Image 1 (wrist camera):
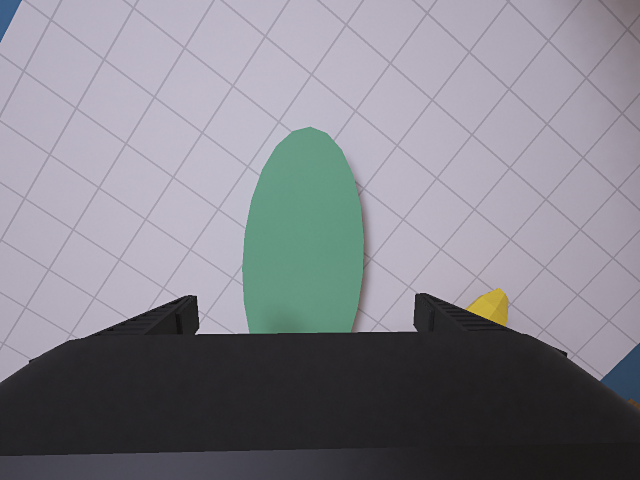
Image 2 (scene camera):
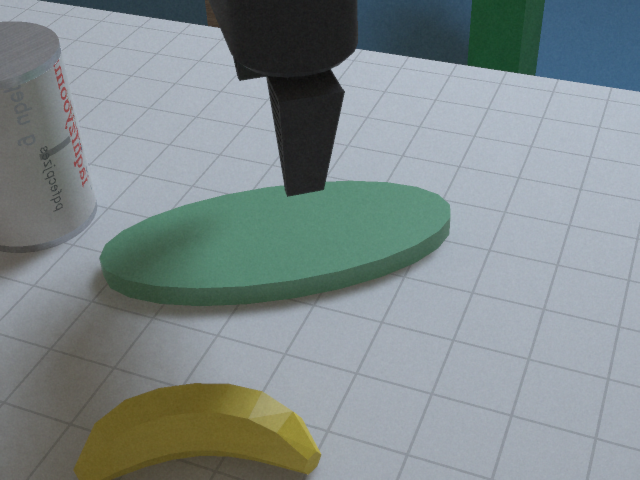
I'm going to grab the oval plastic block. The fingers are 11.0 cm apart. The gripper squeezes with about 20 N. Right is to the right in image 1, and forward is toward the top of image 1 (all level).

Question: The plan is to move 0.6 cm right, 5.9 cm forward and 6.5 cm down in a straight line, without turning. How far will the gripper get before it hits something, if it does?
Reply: All the way
